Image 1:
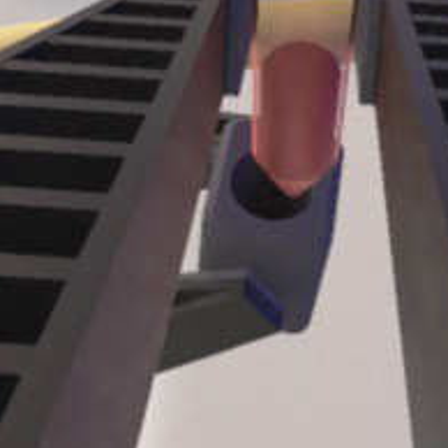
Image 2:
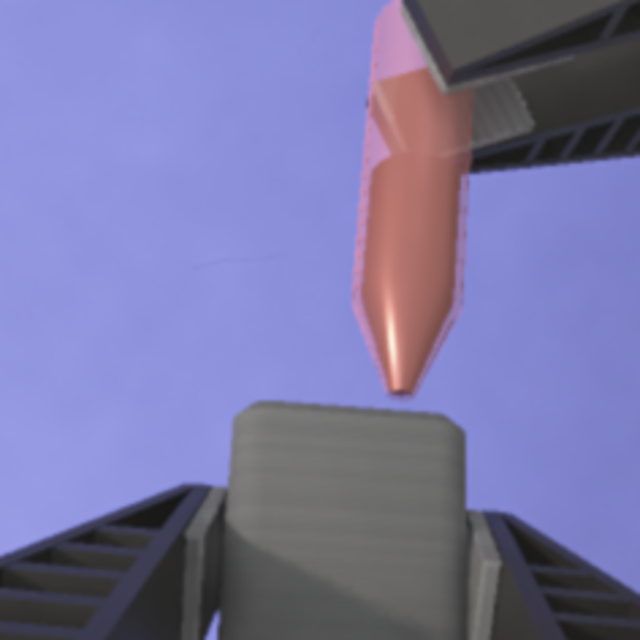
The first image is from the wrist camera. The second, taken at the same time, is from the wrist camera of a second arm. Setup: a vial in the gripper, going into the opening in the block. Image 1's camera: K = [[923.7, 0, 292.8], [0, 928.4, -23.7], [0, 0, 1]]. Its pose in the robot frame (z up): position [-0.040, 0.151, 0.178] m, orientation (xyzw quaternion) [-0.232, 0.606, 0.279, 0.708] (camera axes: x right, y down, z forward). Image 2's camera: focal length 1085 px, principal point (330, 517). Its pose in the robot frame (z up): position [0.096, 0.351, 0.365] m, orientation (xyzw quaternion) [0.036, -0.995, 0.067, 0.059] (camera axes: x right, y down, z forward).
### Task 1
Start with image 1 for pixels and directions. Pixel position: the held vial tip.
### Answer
(293, 187)

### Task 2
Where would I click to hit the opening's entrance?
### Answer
(272, 182)

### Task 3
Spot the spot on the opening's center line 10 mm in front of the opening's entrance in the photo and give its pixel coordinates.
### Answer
(277, 155)

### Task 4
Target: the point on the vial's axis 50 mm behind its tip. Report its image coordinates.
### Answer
(304, 24)

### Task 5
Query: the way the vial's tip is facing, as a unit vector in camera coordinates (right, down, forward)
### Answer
[-0.04, 0.70, 0.71]

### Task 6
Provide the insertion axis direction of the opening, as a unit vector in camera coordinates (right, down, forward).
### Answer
[-0.11, 0.72, 0.69]

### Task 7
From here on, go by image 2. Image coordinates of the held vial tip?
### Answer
(400, 395)

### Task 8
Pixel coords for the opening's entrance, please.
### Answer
(355, 443)

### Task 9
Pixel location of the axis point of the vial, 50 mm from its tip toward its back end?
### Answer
(420, 113)

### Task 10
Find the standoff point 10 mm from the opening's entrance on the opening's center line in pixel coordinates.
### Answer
(356, 380)

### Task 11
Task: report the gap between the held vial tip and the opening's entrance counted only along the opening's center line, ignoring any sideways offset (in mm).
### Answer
10 mm

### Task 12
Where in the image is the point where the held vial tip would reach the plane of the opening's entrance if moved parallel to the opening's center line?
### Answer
(399, 459)

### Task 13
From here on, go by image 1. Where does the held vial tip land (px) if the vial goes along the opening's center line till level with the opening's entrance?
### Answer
(287, 214)

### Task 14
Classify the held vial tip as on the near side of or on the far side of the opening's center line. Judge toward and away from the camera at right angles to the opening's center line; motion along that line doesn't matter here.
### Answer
Near side

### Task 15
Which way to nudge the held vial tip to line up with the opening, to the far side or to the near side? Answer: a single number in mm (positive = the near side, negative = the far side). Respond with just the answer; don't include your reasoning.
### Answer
-7

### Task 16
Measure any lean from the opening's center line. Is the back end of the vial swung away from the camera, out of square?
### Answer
No

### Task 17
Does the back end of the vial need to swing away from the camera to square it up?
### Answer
Yes

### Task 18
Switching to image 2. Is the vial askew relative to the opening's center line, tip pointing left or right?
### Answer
Left

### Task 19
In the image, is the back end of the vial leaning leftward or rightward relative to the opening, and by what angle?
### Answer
Rightward, 3°
